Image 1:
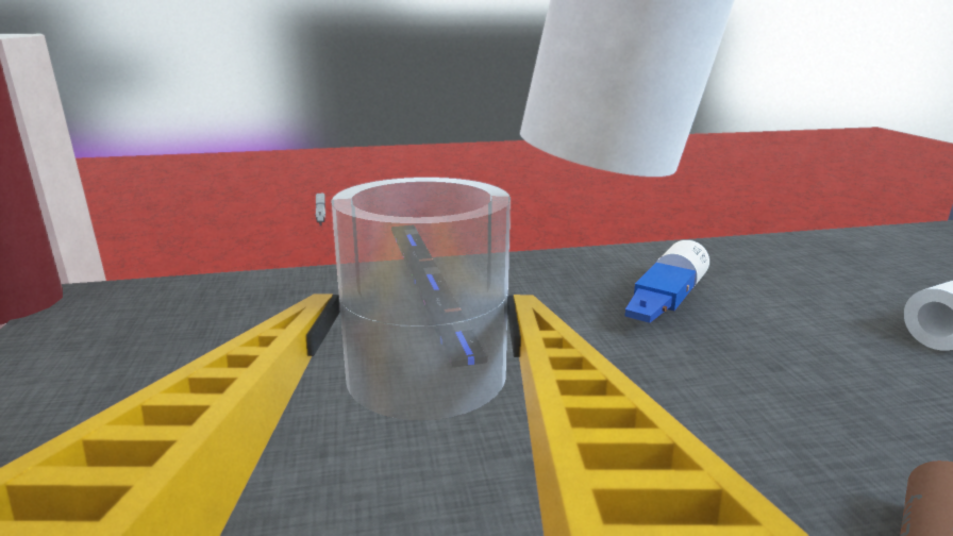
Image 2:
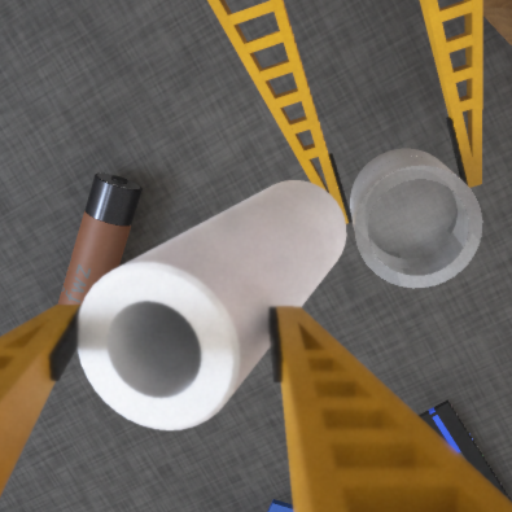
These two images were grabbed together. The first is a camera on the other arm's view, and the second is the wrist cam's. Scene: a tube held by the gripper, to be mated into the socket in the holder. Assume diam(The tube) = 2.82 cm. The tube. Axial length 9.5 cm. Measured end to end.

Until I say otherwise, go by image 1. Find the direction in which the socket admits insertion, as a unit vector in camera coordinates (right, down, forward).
[0.00, 0.94, 0.35]

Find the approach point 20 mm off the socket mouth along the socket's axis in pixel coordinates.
(419, 96)

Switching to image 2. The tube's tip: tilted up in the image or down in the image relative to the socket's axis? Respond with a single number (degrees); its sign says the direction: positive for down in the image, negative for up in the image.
1

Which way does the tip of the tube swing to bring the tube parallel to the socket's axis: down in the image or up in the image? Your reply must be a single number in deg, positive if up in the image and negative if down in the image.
1

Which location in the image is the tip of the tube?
(295, 230)

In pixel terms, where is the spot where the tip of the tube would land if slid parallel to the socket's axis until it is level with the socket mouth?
(297, 221)

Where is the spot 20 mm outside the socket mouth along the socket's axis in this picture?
(427, 244)

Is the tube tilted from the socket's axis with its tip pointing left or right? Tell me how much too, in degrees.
Right, 12°

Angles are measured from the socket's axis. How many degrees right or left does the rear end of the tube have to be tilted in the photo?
12° right.

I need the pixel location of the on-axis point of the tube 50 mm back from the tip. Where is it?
(240, 277)

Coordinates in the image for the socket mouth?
(418, 228)

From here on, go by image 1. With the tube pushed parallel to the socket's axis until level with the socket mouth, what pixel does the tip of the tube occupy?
(592, 214)

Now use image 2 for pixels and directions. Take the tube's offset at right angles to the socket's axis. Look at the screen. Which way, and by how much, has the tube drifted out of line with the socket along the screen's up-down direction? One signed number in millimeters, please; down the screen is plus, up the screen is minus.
-1 mm

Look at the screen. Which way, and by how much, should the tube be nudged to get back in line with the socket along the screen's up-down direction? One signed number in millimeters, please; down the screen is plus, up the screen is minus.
+1 mm

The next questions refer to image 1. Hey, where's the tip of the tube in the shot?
(597, 149)

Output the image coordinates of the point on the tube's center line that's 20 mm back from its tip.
(630, 31)

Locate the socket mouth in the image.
(421, 197)

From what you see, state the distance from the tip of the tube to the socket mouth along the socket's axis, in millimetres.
12 mm
